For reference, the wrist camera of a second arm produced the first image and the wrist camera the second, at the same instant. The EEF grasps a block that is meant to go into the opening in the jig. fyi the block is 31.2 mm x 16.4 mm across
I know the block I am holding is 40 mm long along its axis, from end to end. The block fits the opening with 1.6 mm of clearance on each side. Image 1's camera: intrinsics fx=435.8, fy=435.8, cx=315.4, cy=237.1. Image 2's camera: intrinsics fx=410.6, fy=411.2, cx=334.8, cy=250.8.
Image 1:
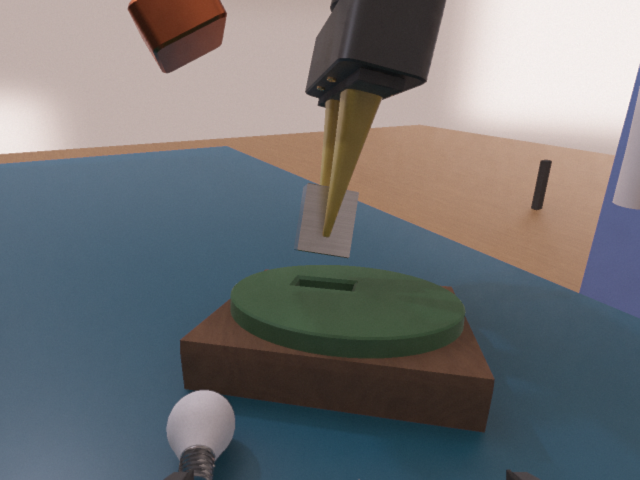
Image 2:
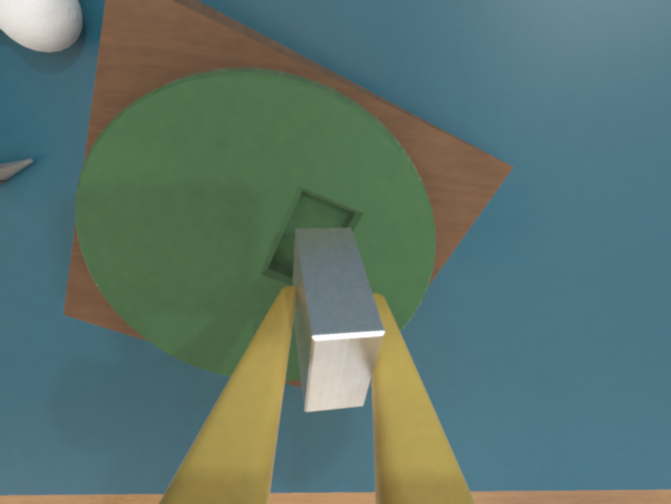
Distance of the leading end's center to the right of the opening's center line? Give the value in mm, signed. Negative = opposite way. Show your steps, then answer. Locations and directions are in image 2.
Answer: Leading end at [319, 266], opening at [309, 245]
Gap along the axis ≈ 16.8 mm
Pushed straight in, it lands at [321, 239]
Its miss has a component of 11.4 px right
Scale that way ≈ 2.84 px/mm
Offset = 11.4 / 2.84 = 4.0 mm
So: 4.0

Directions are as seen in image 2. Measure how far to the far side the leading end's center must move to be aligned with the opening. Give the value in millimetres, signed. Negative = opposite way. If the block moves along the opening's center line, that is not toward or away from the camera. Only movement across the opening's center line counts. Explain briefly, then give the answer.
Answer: Image 2: leading end at [319, 266], opening at [309, 245]
Image 1: leading end at [320, 254], opening at [324, 282]
Let g be the gap along the axis, d the offset away from image 2's camera, and s the offset to the right in image 2
s ≈ 4.0 mm
In image 2 it looks 6.4 mm out along the axis: 0.52 g + 0.86 d - 0.02 s = 6.4
In image 1 it looks 17.1 mm out along the axis: 0.96 g + 0.05 d + 0.27 s = 17.1
Solving: g = 16.8 mm, d = -2.6 mm
So: 2.6

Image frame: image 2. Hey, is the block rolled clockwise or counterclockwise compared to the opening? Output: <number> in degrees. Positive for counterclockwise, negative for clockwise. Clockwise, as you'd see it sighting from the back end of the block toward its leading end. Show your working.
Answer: Across its leading end, its midline runs from [295, 267] to [342, 265]
Matched to the opening, that would run from [296, 261] to [340, 271]
So it's rolled about 19° counterclockwise
So: 19

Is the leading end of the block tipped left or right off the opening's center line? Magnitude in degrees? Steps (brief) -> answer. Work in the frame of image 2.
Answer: Leading end at [319, 266]
30 mm back along its center line: [334, 343]
If it were straight, that would be at [314, 332]
The difference has a component of 22.1 px right
At about 3.87 px/mm, that's 22.1 / 3.87 = 5.7 mm
Its back end leans asin(5.7 / 30) = 11° that way, so its leading end points left
So: 11 degrees left

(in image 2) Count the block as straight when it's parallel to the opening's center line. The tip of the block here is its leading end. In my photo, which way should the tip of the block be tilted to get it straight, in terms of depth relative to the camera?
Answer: Away from the camera

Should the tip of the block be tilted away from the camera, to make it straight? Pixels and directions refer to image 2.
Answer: Yes
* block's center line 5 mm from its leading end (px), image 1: [321, 245]
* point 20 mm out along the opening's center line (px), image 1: [326, 250]
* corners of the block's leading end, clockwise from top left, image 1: [294, 250], [341, 257], [347, 258], [298, 250]
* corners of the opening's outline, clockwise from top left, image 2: [301, 193], [355, 215], [315, 289], [266, 271]
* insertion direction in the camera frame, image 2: [0.01, -0.53, 0.85]
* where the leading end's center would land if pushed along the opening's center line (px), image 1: [319, 281]

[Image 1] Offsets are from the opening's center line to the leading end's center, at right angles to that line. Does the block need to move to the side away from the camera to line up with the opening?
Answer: No

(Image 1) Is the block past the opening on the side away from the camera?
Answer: Yes
